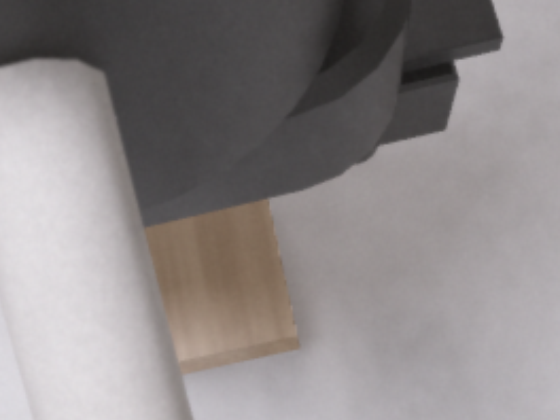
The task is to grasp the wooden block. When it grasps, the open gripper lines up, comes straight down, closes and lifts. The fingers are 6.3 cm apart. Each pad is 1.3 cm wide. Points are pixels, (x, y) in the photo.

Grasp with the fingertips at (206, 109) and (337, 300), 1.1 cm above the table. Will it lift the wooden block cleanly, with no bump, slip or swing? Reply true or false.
false
